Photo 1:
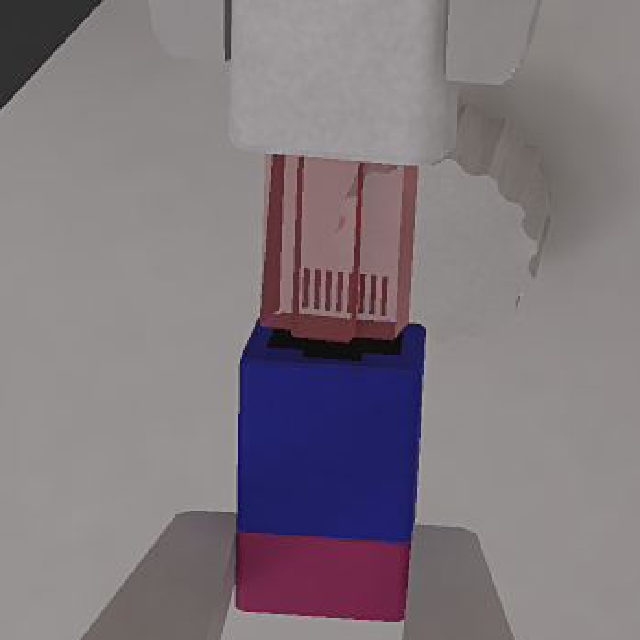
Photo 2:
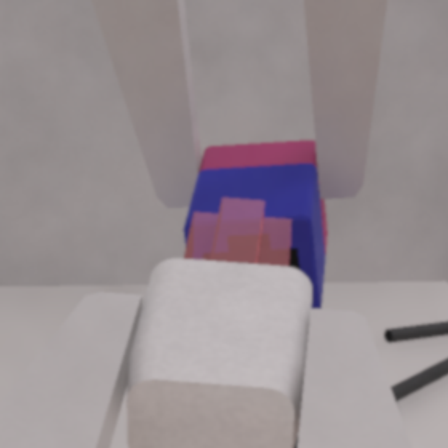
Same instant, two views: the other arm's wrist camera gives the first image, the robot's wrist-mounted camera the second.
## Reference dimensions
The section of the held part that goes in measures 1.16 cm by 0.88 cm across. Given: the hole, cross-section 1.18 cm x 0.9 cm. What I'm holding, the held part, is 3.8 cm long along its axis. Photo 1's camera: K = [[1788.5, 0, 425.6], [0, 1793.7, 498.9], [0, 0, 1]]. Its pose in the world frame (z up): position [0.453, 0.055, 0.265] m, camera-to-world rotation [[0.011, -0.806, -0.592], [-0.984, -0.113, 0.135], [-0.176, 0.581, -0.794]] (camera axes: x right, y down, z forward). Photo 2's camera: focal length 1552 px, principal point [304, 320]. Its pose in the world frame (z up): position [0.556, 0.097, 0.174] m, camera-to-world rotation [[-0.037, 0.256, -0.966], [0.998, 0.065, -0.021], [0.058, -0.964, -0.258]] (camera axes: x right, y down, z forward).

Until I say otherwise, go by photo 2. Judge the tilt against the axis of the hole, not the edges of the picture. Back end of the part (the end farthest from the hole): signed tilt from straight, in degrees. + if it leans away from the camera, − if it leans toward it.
2°
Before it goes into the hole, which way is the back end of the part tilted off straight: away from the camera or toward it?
The back end is tilted 2° away from the camera.
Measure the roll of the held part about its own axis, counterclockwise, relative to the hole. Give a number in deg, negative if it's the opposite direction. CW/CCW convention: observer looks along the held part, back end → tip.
-9
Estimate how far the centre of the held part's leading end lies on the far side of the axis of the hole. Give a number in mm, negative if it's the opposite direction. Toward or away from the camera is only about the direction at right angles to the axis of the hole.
-6.4
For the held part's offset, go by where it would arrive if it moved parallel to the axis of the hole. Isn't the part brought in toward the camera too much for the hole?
Yes
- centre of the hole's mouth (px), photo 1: [336, 340]
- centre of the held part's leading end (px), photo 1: [335, 326]
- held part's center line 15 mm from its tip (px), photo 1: [343, 149]
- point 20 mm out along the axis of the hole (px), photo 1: [345, 116]
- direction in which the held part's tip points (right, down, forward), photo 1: [-0.06, 0.94, 0.33]
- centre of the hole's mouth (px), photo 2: [252, 275]
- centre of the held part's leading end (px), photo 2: [242, 238]
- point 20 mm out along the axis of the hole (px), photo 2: [238, 358]
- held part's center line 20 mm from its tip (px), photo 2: [226, 327]
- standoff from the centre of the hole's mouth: 3.3 mm
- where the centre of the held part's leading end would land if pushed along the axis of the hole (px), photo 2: [244, 226]
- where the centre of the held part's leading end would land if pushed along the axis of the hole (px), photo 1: [334, 362]
